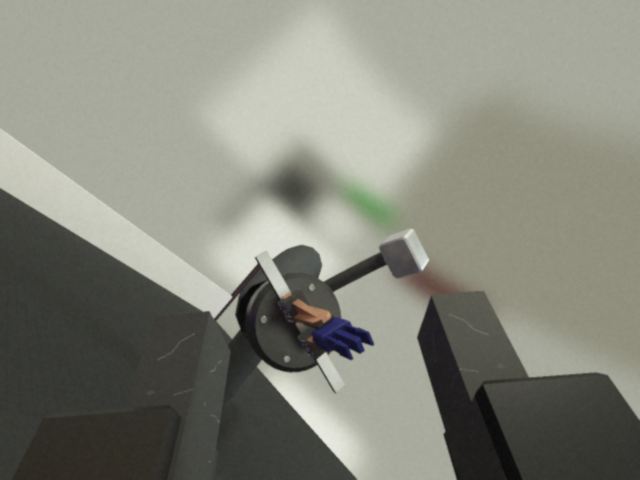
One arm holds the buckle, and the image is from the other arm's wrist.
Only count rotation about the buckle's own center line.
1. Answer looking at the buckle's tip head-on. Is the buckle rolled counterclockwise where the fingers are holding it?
No
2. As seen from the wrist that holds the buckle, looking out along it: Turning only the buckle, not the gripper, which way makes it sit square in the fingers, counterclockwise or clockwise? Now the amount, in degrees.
Clockwise, 5°
